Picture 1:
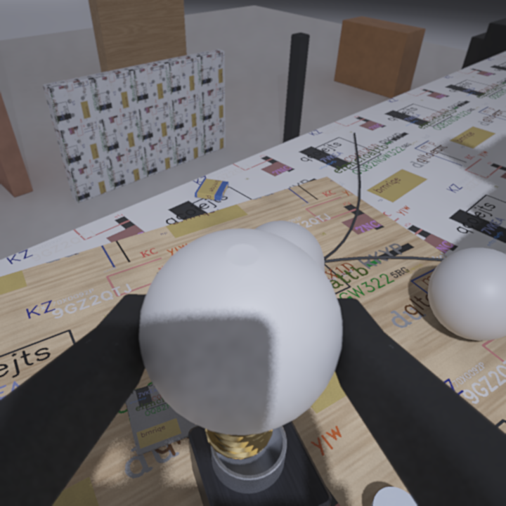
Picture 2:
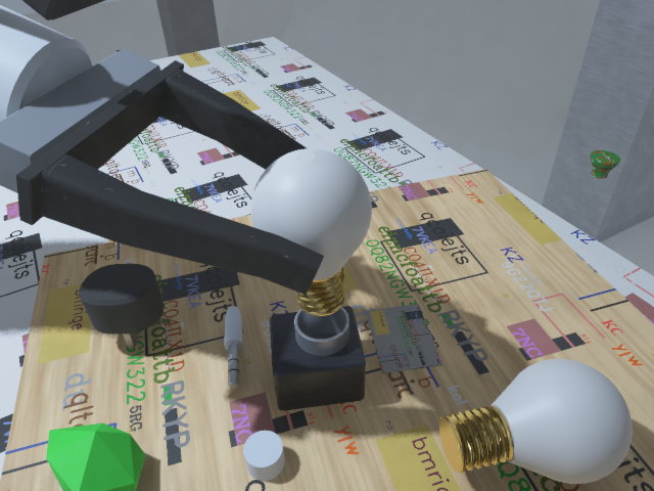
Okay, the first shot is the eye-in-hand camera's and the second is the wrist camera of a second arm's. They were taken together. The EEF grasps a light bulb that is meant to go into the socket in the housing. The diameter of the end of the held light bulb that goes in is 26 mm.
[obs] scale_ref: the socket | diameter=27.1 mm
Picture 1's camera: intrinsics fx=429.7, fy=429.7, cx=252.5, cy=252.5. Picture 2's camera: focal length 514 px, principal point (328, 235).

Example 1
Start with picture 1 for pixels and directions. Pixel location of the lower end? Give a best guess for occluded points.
(239, 426)
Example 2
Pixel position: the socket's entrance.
(248, 440)
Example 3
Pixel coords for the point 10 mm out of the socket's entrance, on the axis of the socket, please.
(249, 426)
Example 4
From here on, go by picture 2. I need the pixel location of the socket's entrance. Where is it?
(321, 319)
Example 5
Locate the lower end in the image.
(321, 299)
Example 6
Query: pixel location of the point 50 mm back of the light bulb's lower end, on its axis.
(313, 225)
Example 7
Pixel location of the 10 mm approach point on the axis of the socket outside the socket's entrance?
(321, 307)
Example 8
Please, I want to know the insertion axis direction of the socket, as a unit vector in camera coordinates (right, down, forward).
[0.02, 0.78, 0.62]
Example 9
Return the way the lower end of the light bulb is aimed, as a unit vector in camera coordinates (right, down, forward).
[0.07, 0.79, 0.61]
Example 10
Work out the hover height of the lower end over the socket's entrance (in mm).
11.4 mm
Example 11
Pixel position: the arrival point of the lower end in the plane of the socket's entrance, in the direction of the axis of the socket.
(322, 314)
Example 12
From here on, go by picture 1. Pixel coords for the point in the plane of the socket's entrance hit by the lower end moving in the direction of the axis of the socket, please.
(238, 441)
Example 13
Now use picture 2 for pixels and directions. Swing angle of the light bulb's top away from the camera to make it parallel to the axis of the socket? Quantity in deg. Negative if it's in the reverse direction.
-1
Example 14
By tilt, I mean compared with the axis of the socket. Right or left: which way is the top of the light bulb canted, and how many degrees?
Left, 3 degrees
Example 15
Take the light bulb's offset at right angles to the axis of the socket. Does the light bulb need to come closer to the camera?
Yes.
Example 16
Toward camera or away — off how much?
3.9 mm away from the camera.
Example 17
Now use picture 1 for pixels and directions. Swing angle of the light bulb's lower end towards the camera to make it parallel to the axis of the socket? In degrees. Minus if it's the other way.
3
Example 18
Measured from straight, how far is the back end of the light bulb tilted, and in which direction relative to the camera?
3°, toward the camera
